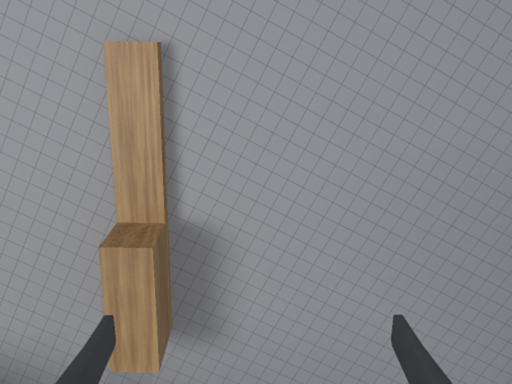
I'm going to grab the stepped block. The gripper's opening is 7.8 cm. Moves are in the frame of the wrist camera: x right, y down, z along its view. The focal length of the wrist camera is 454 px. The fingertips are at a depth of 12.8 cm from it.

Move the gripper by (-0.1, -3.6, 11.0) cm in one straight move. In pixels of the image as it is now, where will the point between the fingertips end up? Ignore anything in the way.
(253, 196)

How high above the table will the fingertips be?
2.0 cm

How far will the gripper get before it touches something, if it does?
All the way

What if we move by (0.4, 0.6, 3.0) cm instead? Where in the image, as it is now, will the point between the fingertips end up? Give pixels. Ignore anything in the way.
(265, 318)

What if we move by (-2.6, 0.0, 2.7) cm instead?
(178, 304)

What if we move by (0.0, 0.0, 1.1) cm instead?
(253, 316)

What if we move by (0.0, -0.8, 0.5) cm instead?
(253, 297)
